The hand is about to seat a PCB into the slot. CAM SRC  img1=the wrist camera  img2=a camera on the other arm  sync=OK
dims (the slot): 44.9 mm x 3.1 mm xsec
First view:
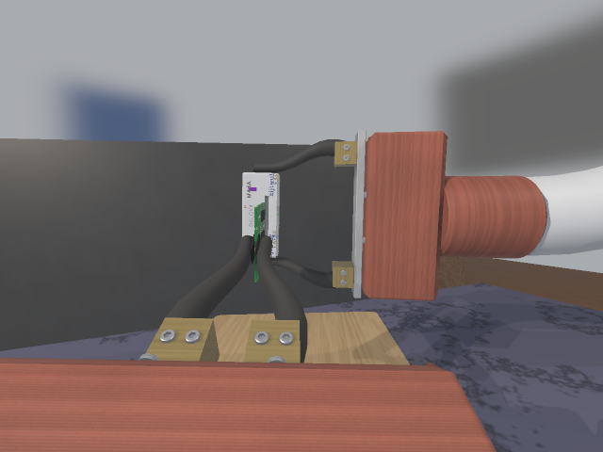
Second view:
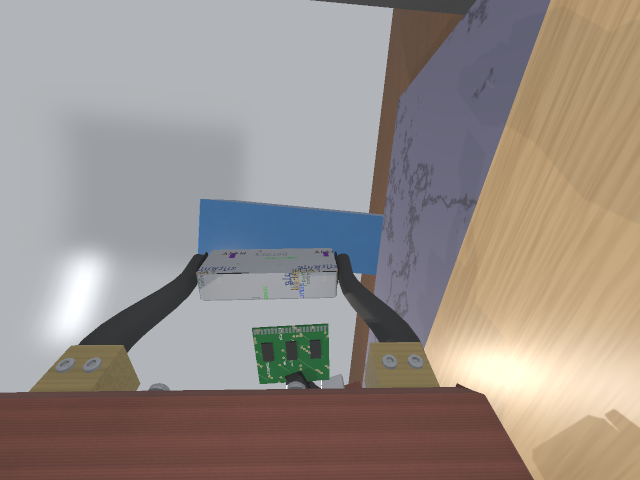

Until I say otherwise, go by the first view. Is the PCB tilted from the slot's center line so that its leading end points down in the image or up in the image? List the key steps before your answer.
Leading end at (263, 232)
10 mm back along its center line: (262, 234)
If it were straight, that would be at (261, 234)
The difference has a component of 0.5 px down in the image
At about 1.44 px/mm, that's 0.5 / 1.44 = 0.3 mm
Its tail end leans asin(0.3 / 10) = 2° that way, so its leading end points up in the image
Final answer: up
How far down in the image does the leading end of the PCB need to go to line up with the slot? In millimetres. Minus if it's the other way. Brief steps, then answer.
Leading end at (263, 232), slot at (266, 223)
Gap along the axis ≈ 23.4 mm
Pushed straight in, it lands at (266, 228)
Its miss has a component of 4.7 px down in the image
Scale that way ≈ 1.23 px/mm
Offset = 4.7 / 1.23 = 3.8 mm
Final answer: -3.8
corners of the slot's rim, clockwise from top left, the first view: (264, 195), (268, 195), (267, 250), (264, 250)
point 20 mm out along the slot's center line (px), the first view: (263, 226)
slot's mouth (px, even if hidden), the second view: (281, 290)
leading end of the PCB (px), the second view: (290, 326)
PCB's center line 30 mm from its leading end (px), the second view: (293, 366)
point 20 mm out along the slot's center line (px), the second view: (283, 321)
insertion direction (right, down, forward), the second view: [0.00, -0.93, -0.37]
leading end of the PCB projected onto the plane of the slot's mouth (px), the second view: (289, 290)
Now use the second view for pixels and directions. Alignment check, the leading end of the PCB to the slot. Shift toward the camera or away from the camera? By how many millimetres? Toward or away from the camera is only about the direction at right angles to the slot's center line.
away, 0.5 mm
